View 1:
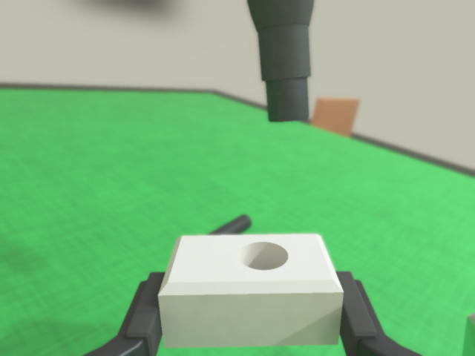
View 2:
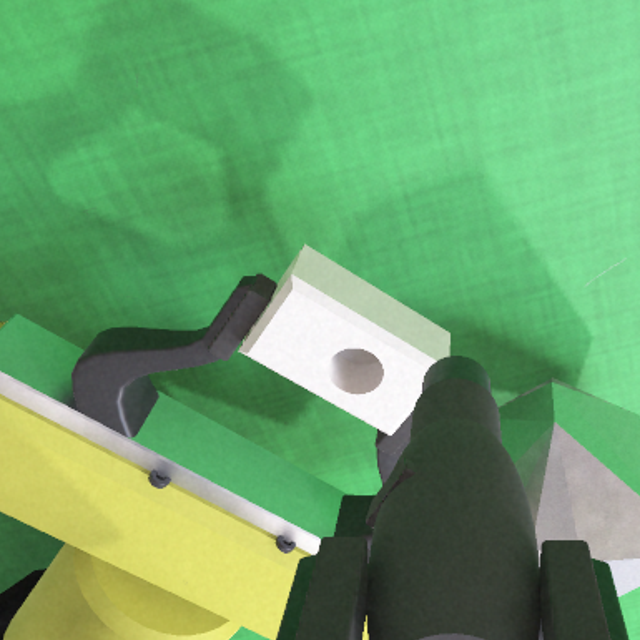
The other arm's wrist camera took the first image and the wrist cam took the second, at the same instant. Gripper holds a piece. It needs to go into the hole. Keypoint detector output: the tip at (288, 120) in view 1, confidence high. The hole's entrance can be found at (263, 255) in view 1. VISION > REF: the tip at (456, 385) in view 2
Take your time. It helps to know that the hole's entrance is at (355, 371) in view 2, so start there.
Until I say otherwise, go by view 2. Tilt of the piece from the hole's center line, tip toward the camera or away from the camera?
Away
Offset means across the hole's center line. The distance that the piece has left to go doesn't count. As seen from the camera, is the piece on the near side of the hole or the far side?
near
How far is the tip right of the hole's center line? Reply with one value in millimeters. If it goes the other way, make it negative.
19.3
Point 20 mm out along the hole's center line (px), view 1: (263, 176)
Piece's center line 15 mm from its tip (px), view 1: (285, 65)
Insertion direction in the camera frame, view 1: [0.01, 0.94, 0.33]
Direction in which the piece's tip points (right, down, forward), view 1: [0.09, 0.97, 0.20]
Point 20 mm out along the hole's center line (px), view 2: (342, 431)
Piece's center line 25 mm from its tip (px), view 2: (455, 464)
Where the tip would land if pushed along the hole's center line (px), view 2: (458, 306)
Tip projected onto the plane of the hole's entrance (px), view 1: (286, 207)
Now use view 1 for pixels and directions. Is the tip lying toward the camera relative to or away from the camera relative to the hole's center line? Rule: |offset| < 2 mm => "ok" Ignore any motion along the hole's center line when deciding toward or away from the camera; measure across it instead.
Away
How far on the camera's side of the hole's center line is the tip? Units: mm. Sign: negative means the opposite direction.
-26.5
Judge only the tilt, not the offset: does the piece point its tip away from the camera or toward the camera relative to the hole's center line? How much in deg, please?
Toward, 7°
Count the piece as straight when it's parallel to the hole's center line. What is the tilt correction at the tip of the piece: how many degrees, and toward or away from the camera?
7° away from the camera
